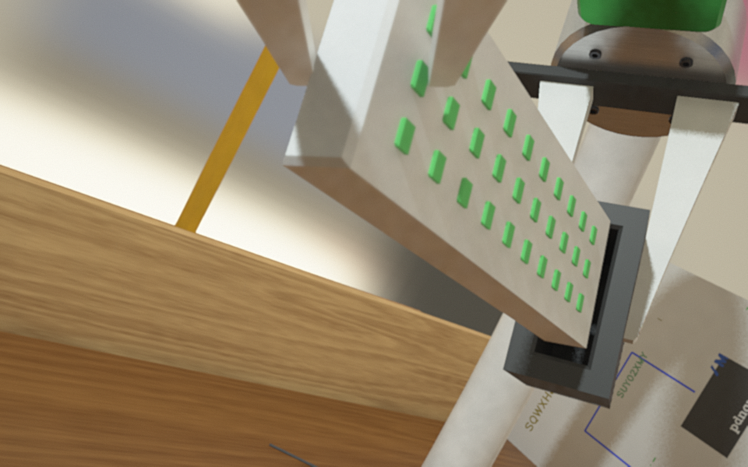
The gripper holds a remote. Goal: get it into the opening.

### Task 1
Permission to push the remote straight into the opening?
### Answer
Not yet. Tilt the remote's tail end 12 deg right and 4 deg down in the image, pivoting on its tip. Twist it 2 deg clockwise, as seen from its tail end. Move the remote 2.2 mm down in the image. Then push it straight in.
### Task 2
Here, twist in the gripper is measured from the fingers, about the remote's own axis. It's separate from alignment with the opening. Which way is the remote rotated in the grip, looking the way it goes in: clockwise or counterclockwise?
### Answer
clockwise
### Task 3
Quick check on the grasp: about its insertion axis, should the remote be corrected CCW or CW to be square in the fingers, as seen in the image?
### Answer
CCW
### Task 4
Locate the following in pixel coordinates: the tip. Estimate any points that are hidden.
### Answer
(578,281)
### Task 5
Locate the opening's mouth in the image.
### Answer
(576,289)
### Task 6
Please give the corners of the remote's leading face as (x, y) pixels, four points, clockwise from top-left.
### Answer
(573,222), (606,225), (583,344), (550,338)
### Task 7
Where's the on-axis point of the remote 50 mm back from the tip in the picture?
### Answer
(528,228)
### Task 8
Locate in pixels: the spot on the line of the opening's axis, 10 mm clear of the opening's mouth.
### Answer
(574,282)
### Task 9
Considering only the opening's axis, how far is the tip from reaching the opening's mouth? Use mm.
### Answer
Unclear from nearly end-on: about 0 to 8 mm. A look from the side would settle it.
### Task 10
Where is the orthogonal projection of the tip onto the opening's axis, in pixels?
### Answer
(576,288)
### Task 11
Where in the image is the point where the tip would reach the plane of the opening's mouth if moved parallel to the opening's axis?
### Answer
(578,282)
